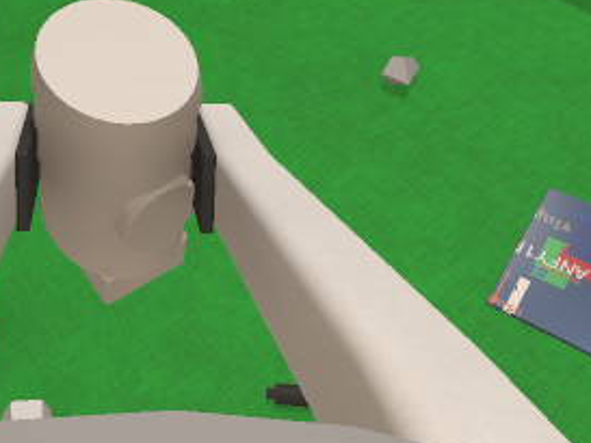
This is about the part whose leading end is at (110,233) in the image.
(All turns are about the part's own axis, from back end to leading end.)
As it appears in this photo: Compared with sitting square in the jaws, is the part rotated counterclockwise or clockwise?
Counterclockwise
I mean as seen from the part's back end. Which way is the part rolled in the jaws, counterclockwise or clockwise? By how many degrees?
32° counterclockwise
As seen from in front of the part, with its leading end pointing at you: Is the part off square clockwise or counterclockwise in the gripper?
Clockwise
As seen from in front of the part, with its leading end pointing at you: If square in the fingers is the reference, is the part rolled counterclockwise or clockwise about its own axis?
Clockwise
